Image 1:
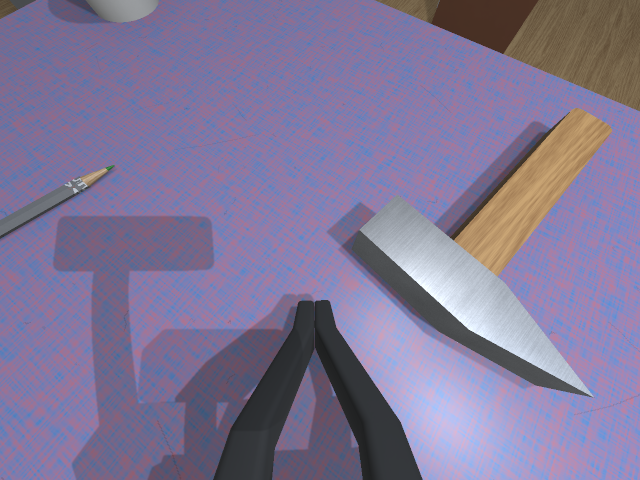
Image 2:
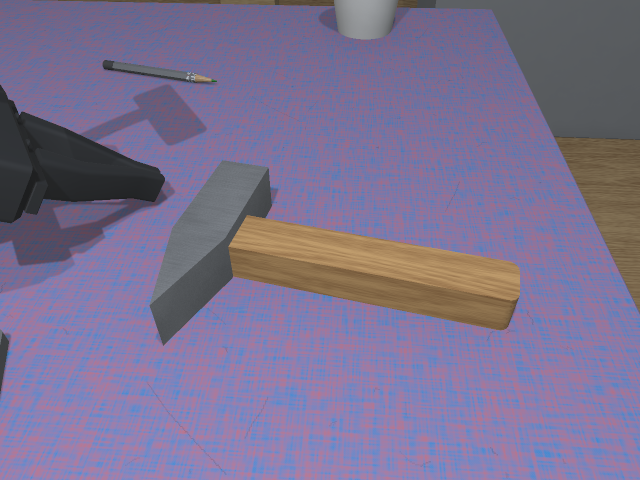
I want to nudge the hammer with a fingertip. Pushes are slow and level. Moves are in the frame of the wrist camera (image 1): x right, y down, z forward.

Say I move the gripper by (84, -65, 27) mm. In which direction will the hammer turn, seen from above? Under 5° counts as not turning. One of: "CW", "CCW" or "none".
CW
